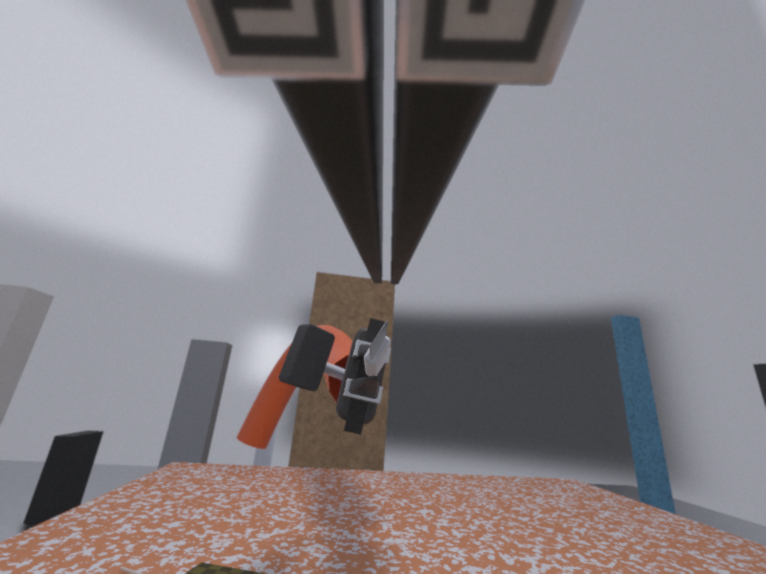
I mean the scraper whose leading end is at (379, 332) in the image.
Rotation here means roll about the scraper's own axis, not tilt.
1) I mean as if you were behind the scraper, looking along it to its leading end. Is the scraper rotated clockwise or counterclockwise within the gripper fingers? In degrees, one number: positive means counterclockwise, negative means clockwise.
+20
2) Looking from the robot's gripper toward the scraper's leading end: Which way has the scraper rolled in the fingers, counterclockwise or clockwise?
Counterclockwise
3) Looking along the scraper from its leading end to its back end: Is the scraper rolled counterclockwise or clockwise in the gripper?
Clockwise
